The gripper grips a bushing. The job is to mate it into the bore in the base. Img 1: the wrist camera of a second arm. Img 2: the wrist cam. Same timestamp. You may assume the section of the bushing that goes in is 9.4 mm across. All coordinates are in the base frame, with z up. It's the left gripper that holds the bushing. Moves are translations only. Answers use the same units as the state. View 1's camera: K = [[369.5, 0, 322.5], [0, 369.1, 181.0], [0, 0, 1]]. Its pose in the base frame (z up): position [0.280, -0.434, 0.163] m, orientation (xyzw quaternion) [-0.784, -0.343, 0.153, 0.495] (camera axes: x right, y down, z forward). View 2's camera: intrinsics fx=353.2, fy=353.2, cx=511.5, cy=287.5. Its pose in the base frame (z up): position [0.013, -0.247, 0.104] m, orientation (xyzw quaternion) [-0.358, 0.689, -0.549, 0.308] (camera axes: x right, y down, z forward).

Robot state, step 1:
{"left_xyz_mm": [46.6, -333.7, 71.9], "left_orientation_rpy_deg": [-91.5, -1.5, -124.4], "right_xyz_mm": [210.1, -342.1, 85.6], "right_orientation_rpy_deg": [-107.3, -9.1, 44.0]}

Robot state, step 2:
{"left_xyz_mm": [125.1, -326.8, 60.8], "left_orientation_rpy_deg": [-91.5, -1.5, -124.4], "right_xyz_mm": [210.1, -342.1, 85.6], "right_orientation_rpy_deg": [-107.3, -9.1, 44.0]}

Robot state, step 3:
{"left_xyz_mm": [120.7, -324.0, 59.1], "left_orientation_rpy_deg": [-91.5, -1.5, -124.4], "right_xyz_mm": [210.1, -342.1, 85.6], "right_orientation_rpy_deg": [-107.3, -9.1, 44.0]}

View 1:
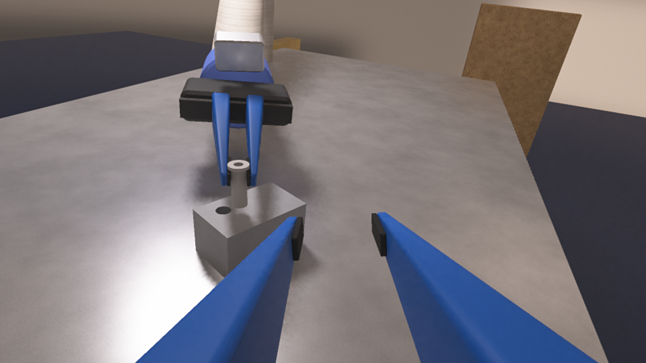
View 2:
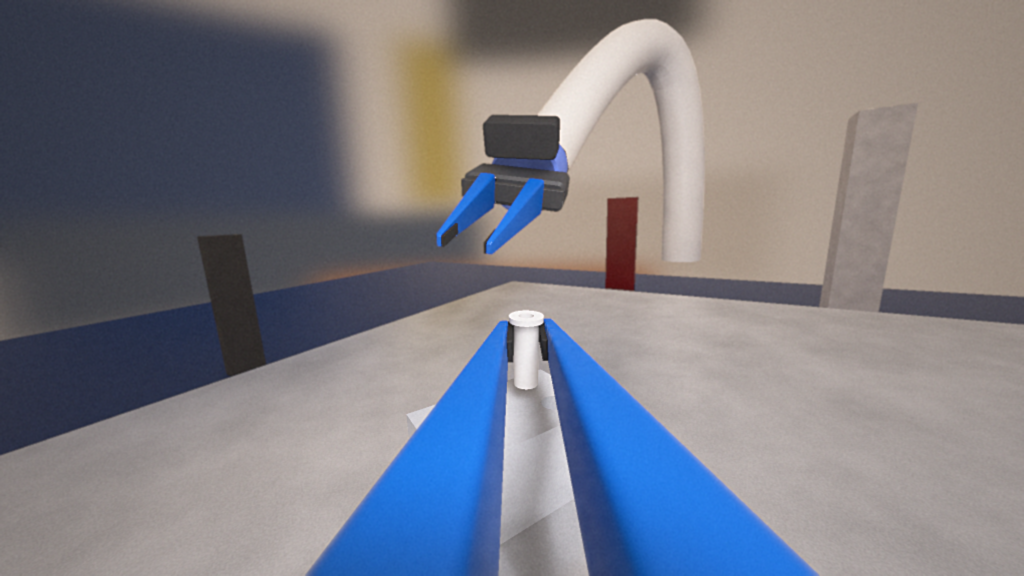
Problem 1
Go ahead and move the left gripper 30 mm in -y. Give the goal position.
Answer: [120.7, -354.0, 59.1]
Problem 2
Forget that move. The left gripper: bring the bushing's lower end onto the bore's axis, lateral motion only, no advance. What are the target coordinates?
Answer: [111.9, -330.3, 59.1]
